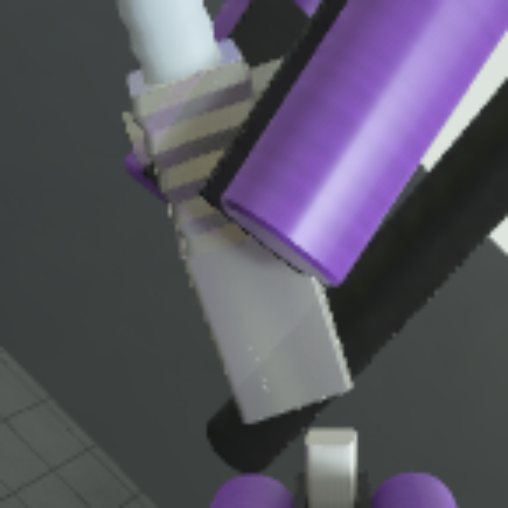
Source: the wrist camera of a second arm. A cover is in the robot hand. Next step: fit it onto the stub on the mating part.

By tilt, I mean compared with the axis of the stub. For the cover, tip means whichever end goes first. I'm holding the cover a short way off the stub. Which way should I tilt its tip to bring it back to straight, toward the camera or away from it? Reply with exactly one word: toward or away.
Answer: toward

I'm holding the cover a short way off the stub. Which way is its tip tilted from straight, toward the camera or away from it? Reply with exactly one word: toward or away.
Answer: away

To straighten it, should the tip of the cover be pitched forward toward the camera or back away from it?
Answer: The tip should be pitched forward toward the camera.

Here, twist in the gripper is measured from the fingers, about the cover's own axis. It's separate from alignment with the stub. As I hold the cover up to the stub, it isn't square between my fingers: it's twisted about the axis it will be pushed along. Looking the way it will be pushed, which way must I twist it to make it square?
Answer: Counterclockwise

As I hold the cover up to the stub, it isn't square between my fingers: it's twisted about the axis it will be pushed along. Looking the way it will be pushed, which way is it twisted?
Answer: Clockwise

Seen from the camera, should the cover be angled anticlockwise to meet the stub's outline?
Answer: No

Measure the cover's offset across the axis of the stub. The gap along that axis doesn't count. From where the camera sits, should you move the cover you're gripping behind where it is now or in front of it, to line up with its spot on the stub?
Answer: In front

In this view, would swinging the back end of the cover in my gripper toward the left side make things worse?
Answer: Yes

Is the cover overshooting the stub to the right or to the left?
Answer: left

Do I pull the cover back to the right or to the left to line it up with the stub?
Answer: right

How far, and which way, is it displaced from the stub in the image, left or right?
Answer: 4.9 mm left
